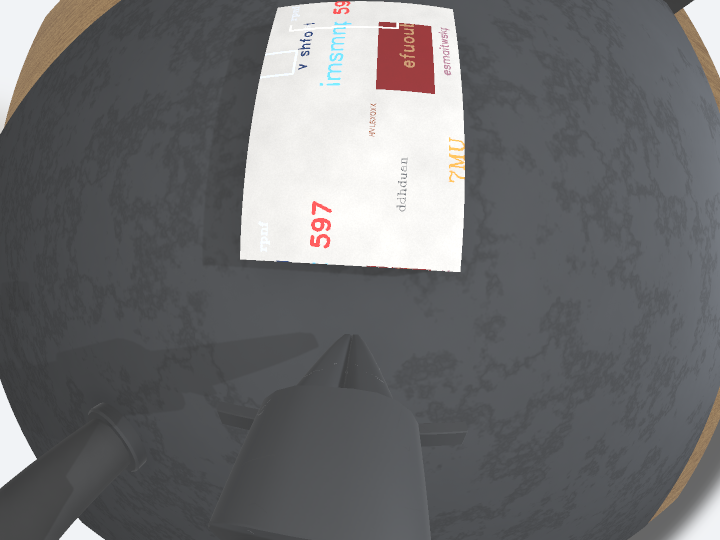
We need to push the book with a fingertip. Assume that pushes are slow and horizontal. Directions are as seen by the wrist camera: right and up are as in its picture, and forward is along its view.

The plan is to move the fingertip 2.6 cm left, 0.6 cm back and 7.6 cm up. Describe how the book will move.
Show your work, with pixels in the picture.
The push goes from (351, 340) to (306, 210).
In the picture, it goes mostly up.
The center of mass is at (357, 111).
The push's line passes left of the center of mass.
Pushing up, left of the center of mass, turns it clockwise.
Answer: It slides, and turns clockwise by about 10° (seen from above).

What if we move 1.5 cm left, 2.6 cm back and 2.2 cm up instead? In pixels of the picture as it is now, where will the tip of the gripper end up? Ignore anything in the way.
(320, 309)
